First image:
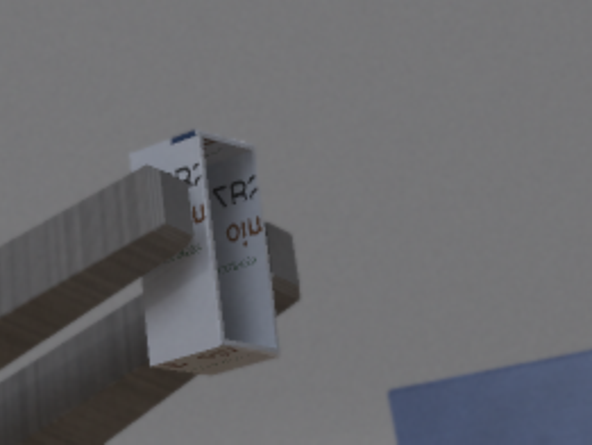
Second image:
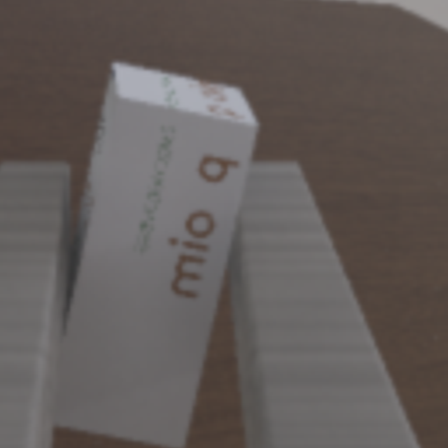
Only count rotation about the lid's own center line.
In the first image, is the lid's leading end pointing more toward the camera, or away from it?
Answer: Toward
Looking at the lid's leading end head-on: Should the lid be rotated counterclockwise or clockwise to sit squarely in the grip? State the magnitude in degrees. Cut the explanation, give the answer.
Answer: Clockwise, 13 deg
